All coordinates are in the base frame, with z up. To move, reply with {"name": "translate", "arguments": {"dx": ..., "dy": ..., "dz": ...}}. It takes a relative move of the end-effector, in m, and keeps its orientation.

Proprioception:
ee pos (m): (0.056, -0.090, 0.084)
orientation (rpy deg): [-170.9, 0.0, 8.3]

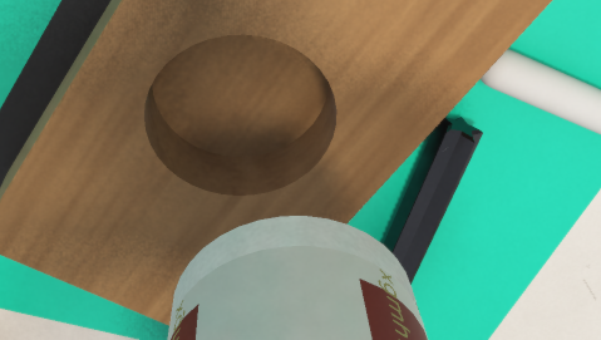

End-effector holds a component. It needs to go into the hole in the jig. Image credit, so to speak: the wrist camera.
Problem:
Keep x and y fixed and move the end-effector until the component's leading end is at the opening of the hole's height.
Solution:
{"name": "translate", "arguments": {"dx": 0.000, "dy": 0.000, "dz": -0.039}}
